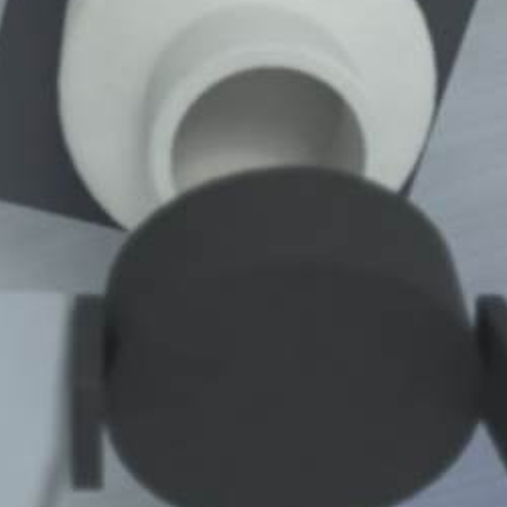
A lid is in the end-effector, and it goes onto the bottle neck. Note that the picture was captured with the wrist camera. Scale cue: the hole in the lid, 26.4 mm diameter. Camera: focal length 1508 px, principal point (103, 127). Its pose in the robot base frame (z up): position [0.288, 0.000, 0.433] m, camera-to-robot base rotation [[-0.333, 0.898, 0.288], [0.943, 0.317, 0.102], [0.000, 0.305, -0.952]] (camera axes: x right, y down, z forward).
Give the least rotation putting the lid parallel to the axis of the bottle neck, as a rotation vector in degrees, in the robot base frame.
[6, -17, 0]
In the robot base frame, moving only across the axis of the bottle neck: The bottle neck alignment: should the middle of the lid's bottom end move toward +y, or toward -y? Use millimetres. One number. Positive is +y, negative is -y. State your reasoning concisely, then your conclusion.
Move to the right ≈ 2.8 mm, along [-0.59, 0.80, 0.00]
Move away from the viewer ≈ -3.4 mm, along [0.80, 0.59, 0.00]
y: 2.8 × 0.8 + -3.4 × 0.59 = 0.2 mm
=> 0.2
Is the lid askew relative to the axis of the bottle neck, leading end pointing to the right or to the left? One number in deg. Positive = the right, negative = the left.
5
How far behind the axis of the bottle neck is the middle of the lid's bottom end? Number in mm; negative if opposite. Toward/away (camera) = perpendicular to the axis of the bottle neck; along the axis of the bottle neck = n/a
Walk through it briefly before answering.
Leading end at (279, 303), bottle neck at (268, 160)
Gap along the axis ≈ 27.1 mm
Pushed straight on, it lands at (251, 196)
Its miss has a component of 30.2 px away from the viewer
Scale that way ≈ 8.92 px/mm
Offset = 30.2 / 8.92 = 3.4 mm
=> 3.4
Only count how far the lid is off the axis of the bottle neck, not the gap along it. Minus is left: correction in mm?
2.8 mm
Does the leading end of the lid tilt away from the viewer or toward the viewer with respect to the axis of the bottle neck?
Toward
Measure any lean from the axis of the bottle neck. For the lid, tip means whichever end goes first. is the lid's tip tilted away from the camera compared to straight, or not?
no
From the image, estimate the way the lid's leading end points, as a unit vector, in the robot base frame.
[-0.29, -0.10, -0.95]
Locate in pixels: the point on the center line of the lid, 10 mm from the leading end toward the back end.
(290, 385)
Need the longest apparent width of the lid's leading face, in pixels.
354
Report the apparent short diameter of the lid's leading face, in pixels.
261
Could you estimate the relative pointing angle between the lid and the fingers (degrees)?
18
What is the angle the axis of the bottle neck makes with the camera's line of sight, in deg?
20
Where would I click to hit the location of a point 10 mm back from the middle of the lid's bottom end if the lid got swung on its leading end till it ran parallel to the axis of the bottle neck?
(292, 354)
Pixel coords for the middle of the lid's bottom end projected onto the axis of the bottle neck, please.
(300, 261)
